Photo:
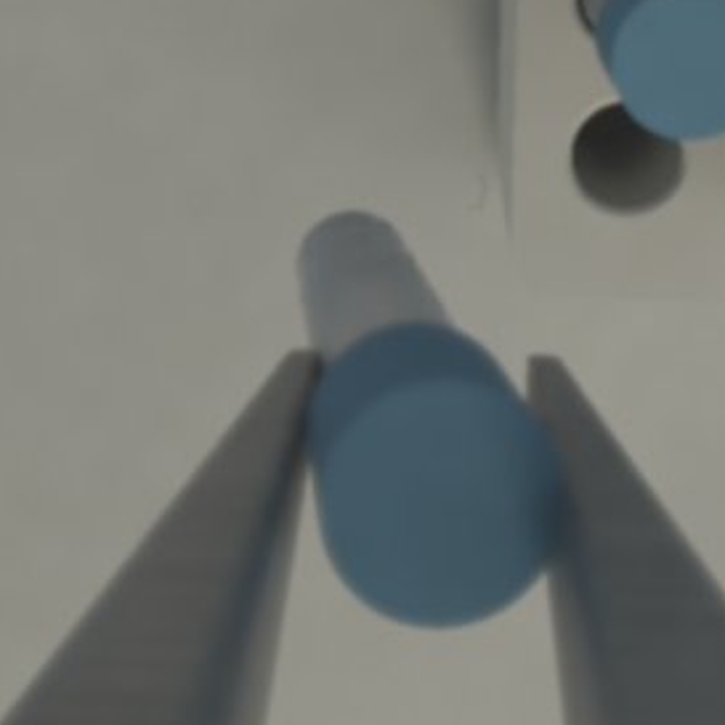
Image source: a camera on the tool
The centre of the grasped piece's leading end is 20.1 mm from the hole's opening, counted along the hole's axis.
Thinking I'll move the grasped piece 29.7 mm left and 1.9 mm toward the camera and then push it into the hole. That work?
No. That move goes the wrong way. Swing the grasped piece's back end 8° left and 7° away from the camera, pivoting on its leading end. Move the grasped piece 29.7 mm right and 1.9 mm toward the camera. Then slide it straight in.
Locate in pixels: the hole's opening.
(626, 156)
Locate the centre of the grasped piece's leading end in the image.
(352, 265)
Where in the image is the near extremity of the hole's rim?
(620, 102)
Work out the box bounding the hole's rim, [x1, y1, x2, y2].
[571, 102, 682, 210]
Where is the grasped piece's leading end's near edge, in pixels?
(344, 215)
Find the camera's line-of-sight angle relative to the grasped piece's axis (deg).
11°
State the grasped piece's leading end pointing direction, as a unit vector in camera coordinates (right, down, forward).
[-0.11, -0.02, 0.99]
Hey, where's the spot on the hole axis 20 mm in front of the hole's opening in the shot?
(651, 206)
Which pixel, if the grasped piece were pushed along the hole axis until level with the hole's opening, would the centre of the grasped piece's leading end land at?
(361, 208)
